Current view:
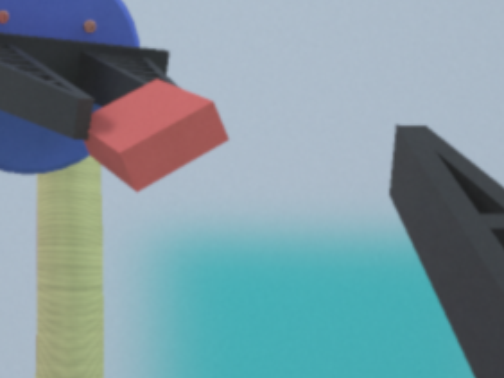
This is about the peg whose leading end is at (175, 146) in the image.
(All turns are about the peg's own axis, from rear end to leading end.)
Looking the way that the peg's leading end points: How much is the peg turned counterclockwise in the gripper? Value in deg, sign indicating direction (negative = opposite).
-32
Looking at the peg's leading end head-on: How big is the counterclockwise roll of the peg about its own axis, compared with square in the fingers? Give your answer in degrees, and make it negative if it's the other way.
32
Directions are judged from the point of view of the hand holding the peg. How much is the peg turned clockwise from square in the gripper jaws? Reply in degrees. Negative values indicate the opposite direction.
32
